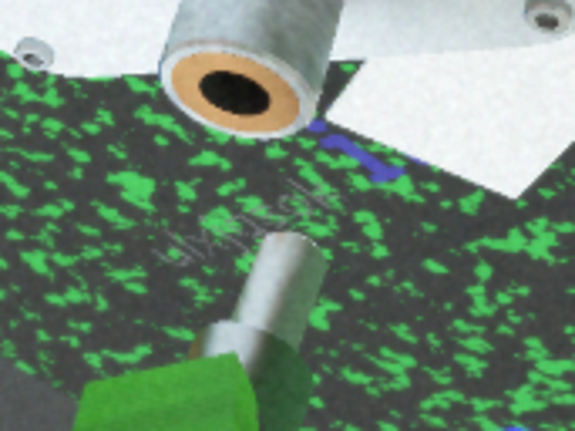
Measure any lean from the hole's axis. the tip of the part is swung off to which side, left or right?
right
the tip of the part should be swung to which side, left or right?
left
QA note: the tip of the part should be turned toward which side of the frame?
Left
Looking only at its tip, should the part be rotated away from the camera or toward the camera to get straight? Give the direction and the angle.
Toward the camera, 8°
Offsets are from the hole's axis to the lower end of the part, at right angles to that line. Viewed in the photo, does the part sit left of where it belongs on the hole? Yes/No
No
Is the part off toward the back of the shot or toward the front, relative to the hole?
Toward the back
